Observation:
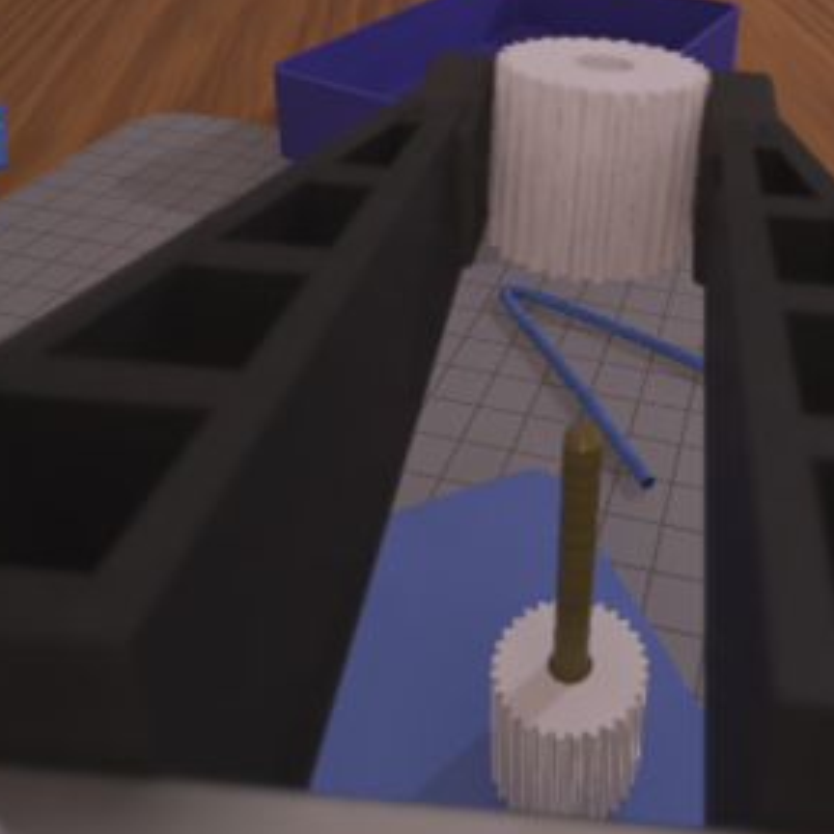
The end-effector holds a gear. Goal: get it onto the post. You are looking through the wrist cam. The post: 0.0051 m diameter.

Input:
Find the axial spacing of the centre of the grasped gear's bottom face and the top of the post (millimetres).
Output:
28.7 mm

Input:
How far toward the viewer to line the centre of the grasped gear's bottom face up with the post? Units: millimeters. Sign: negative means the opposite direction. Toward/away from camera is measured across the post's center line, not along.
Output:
-1.1

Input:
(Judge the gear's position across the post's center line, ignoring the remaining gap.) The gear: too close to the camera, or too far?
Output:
Too close

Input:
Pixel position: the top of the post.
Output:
[583, 430]

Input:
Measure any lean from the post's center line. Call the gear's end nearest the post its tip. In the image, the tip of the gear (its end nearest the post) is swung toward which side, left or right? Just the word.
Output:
left

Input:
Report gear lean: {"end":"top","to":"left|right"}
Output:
{"end":"top","to":"right"}

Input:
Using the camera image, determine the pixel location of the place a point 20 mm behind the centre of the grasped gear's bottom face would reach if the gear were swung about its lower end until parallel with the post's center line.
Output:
[597, 69]

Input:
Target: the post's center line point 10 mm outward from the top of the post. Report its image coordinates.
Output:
[587, 365]

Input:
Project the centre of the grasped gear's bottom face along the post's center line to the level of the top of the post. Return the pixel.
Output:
[576, 436]

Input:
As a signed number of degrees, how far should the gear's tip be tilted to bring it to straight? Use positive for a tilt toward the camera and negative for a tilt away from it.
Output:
-6.3°

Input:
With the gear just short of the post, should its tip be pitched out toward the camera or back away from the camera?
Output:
Back away from the camera
